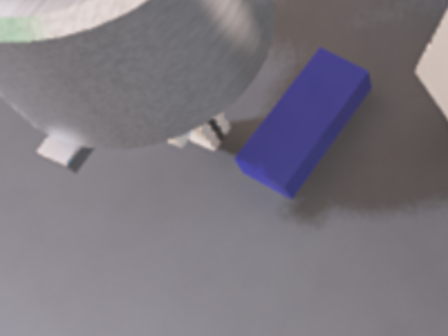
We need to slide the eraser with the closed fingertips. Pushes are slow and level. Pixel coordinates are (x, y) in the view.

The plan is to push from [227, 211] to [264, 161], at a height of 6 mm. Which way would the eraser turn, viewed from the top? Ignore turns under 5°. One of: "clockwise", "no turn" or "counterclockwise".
no turn
